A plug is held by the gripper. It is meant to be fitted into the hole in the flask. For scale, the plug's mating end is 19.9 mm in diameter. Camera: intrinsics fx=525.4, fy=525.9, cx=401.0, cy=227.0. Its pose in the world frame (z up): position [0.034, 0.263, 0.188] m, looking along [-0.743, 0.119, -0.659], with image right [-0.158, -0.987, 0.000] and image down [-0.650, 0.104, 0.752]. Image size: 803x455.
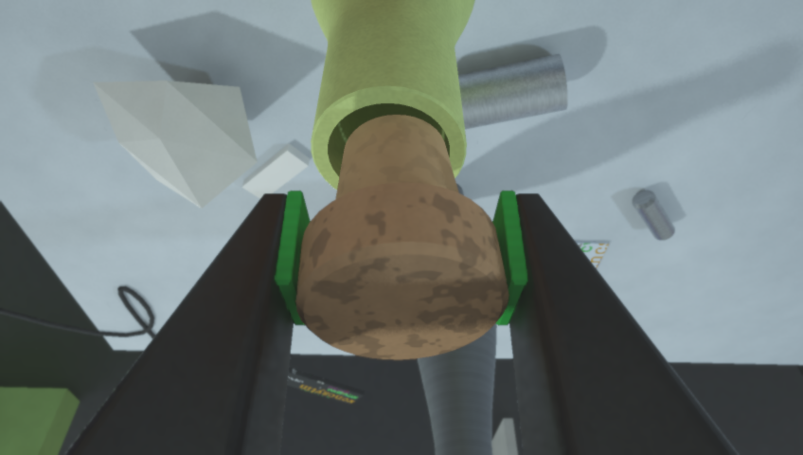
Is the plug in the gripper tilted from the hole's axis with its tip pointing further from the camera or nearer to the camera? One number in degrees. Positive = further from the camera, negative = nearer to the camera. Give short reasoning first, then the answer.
If it were straight, the plug would be seen about 41° from end-on
It's seen about 42° from end-on
Its back end leans 42 - 41 = 1° further from the camera, so its tip points nearer to the camera
So: -1
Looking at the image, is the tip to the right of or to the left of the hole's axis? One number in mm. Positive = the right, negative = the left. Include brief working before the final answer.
Tip at (395,156), hole at (388,154)
Gap along the axis ≈ 0.5 mm
Pushed straight in, it lands at (395,154)
Its miss has a component of 6.4 px to the right
Scale that way ≈ 5.91 px/mm
Offset = 6.4 / 5.91 = 1.1 mm
So: 1.1
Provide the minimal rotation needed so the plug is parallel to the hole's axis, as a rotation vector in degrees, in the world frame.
[-2, 1, 0]
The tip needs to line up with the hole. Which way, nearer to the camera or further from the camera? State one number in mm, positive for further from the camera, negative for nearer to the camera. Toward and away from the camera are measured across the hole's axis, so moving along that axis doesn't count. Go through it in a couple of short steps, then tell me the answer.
Tip at (395,156), hole at (388,154)
Gap along the axis ≈ 0.5 mm
Pushed straight in, it lands at (395,154)
Its miss has a component of 0.2 px nearer to the camera
Scale that way ≈ 4.51 px/mm
Offset = 0.2 / 4.51 = 0.0 mm
So: 0.0
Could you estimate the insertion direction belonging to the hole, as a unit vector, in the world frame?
[0.00, 0.00, -1.00]
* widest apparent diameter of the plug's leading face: 102 px
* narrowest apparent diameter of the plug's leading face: 77 px
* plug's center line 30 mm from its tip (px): (403,309)
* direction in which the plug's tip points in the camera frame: [-0.04, -0.76, 0.65]
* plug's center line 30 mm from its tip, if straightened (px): (393,308)
